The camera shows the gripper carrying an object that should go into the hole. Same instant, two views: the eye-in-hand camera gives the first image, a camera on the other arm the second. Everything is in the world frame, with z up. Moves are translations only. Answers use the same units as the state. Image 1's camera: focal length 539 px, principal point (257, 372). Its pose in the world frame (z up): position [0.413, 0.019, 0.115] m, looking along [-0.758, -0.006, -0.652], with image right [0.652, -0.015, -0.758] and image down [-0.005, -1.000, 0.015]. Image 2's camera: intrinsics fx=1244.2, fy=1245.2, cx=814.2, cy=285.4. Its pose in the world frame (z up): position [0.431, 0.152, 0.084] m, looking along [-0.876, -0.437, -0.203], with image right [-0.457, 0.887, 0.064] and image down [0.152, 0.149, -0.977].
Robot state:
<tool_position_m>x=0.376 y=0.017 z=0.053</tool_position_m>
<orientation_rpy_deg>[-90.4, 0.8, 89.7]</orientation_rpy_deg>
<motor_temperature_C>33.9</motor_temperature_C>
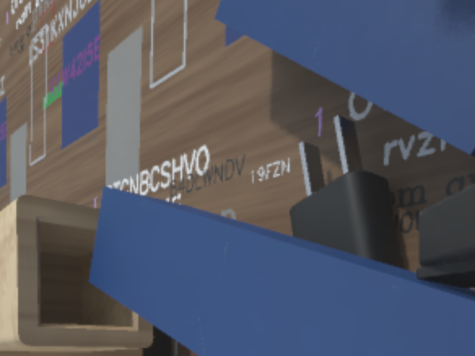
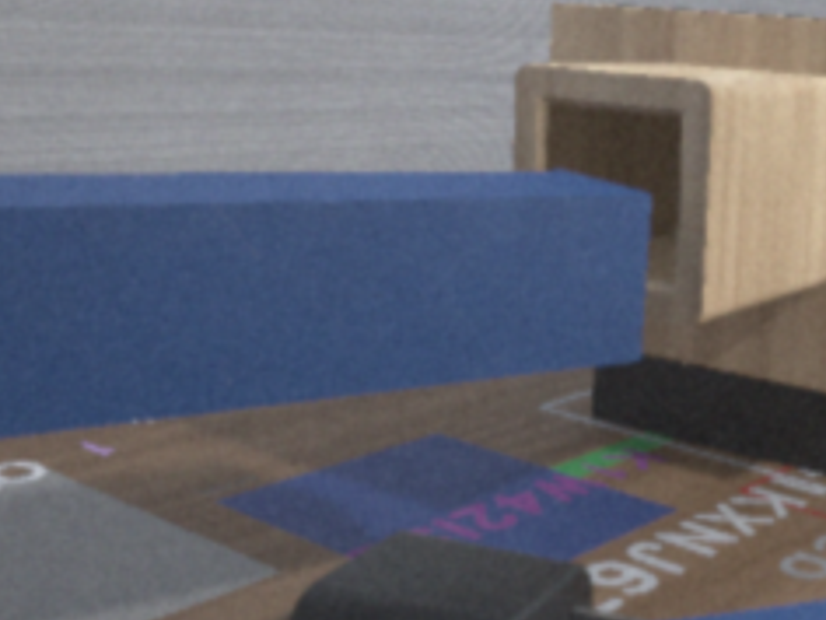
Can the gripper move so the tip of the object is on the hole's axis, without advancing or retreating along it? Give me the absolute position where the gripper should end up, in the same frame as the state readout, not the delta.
x=0.376 y=0.009 z=0.061

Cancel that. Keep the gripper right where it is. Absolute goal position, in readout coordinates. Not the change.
x=0.376 y=0.017 z=0.053
